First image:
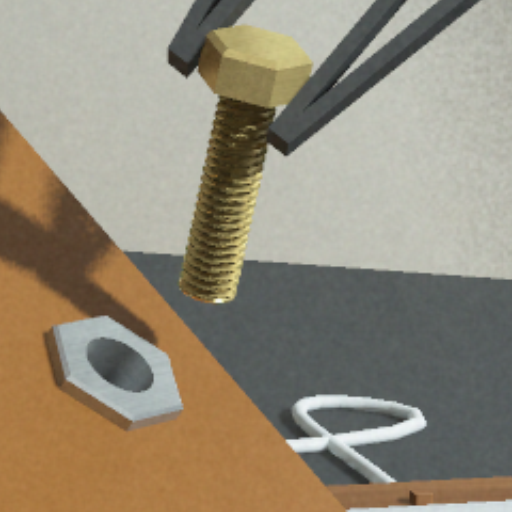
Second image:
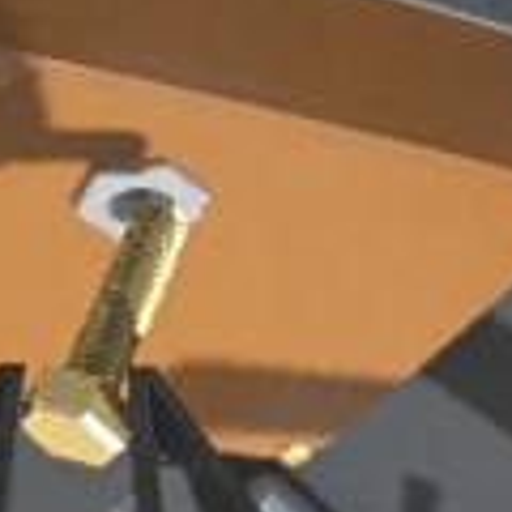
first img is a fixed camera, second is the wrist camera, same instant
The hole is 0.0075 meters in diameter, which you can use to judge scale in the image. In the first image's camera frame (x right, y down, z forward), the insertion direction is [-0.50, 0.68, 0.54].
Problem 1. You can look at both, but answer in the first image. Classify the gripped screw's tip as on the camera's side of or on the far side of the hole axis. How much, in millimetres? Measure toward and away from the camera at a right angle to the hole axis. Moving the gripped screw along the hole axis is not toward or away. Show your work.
The first image: leading end at (206,291), hole at (120,364)
The second image: leading end at (162,217), hole at (141,207)
Let g be the gap along the axis, d the offset away from the first image's camera, and s the offset to the right in the first image
s ≈ 3.1 mm
In the first image it looks 10.9 mm out along the axis: 0.84 g + 0.55 d = 10.9
In the second image it looks 1.1 mm out along the axis: 0.83 g - 0.55 d - 0.06 s = 1.1
Solving: g = 7.3 mm, d = 8.7 mm
Answer: 8.7 mm to the far side
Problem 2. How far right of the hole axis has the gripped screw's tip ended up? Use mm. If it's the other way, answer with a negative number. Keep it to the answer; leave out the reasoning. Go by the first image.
3.1
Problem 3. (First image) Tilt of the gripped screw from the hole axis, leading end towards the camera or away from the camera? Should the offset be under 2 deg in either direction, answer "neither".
towards
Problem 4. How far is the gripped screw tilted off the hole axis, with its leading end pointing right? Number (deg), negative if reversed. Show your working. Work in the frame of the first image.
Leading end at (206,291)
20 mm back along its center line: (246,106)
If it were straight, that would be at (306,143)
The difference has a component of 70.4 px left
At about 10.41 px/mm, that's 70.4 / 10.41 = 6.8 mm
Its rear end leans asin(6.8 / 20) = 20° that way, so its leading end points right
Answer: 20
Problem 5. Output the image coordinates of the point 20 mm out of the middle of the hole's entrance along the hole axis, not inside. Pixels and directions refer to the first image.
(217,217)
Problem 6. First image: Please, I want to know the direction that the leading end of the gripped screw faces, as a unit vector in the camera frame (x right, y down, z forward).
[-0.21, 0.86, 0.46]
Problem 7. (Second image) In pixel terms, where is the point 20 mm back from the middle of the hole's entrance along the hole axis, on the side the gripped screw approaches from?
(142,369)
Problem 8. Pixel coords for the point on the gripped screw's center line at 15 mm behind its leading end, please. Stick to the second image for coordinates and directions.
(110,336)
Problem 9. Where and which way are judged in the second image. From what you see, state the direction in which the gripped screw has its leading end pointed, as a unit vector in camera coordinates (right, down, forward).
[0.36, -0.77, 0.53]
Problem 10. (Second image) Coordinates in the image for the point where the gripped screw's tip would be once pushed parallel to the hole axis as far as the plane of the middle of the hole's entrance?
(161,159)
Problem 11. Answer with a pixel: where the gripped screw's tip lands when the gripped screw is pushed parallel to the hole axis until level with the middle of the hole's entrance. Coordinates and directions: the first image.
(172,342)
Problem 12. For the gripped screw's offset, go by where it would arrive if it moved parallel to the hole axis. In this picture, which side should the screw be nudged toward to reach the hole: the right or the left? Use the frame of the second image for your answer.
It should be nudged toward the left.
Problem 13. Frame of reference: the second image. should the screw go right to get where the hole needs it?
no
